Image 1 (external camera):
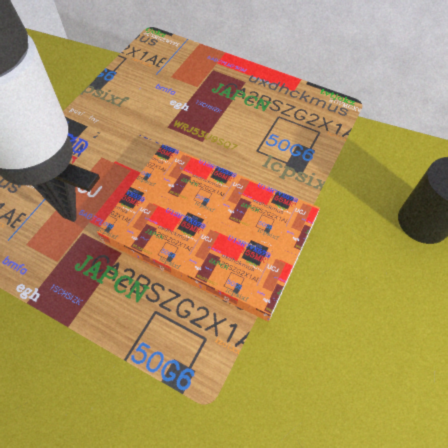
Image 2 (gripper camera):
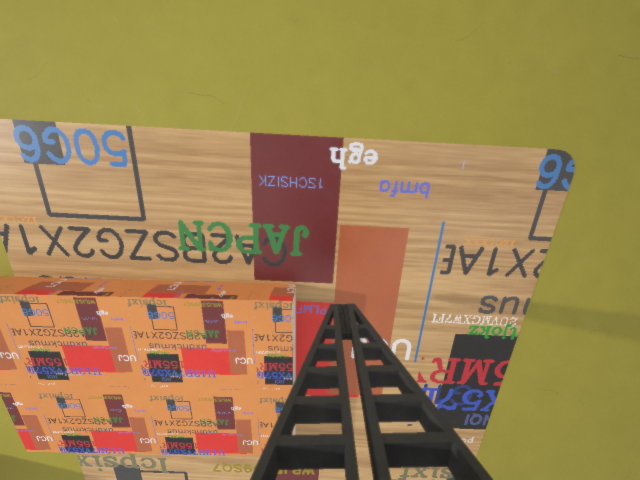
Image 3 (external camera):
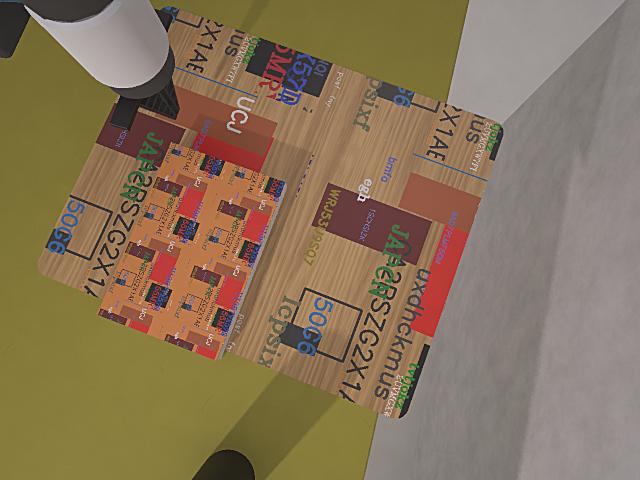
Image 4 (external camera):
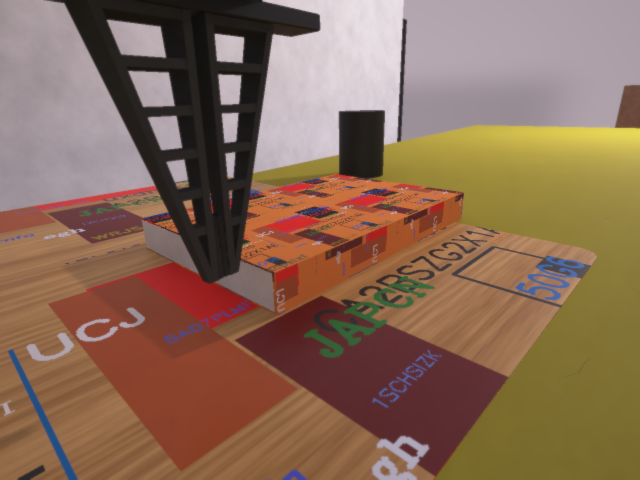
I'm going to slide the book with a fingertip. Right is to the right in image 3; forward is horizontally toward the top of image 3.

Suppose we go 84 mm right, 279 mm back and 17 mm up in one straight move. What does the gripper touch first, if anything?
Nothing
